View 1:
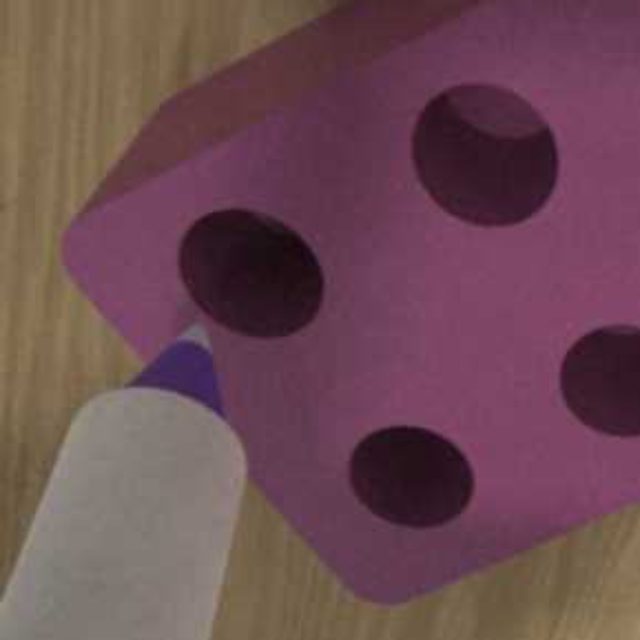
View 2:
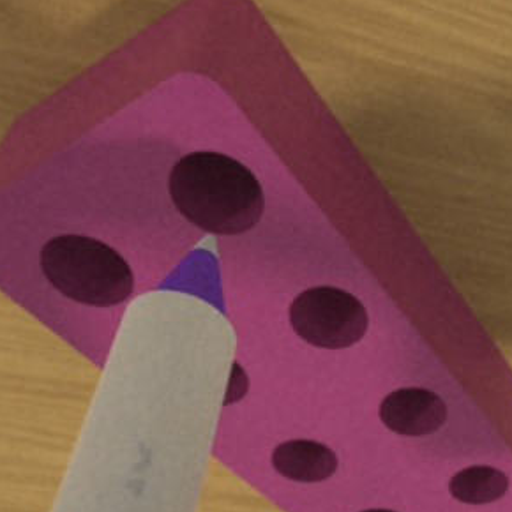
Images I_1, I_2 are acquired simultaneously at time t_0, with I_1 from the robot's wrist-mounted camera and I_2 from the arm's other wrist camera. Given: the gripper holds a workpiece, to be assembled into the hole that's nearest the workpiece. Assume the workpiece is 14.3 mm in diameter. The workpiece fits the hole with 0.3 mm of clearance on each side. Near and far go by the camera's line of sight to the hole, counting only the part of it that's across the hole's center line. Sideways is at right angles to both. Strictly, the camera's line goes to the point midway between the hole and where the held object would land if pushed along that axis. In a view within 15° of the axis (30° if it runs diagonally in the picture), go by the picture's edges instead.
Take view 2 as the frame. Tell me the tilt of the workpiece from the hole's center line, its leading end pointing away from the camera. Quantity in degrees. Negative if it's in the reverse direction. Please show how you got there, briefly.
If it were straight, the workpiece would be seen about 35° from end-on
It's seen about 40° from end-on
Its tail end leans 40 - 35 = 5° further from the camera, so its leading end points nearer to the camera
Final answer: -5
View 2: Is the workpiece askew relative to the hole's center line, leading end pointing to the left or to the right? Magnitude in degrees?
Right, 2 degrees
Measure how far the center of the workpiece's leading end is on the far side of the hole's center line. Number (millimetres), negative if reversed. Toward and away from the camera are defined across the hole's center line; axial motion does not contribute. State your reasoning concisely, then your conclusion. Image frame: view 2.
View 2: leading end at (210, 238), hole at (217, 194)
View 1: leading end at (198, 330), hole at (252, 275)
Let g be the gap along the axis, d the offset away from view 2's camera, and s the offset to the right in view 2
s ≈ 0.6 mm
In view 2 it looks 6.4 mm out along the axis: 0.54 g + 0.84 d = 6.4
In view 1 it looks -2.2 mm across the axis (right is positive): 1.0 d - 0.08 s = -2.2
Solving: g = 15.2 mm, d = -2.2 mm
Final answer: -2.2
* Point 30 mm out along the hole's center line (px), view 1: (181, 424)
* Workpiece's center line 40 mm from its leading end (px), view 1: (113, 607)
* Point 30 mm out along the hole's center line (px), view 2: (187, 308)
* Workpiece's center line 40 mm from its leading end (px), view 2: (147, 441)
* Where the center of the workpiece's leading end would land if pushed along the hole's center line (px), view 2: (223, 185)
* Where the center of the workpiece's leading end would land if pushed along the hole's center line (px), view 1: (233, 262)
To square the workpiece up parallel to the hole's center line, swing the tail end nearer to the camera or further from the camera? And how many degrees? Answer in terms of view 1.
Nearer, 1 degree
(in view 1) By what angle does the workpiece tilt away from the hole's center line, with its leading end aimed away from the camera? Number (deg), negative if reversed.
-1
